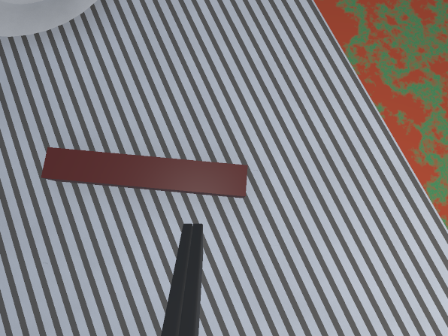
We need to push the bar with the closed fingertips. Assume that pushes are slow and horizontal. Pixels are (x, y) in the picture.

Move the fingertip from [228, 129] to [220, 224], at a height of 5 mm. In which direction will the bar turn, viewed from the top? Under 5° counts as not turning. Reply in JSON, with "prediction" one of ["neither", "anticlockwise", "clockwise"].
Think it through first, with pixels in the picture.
In the picture, it goes mostly down.
The center of mass is at [148, 173].
The push's line passes right of the center of mass.
Pushing down, right of the center of mass, turns it clockwise.
Answer: {"prediction": "clockwise"}
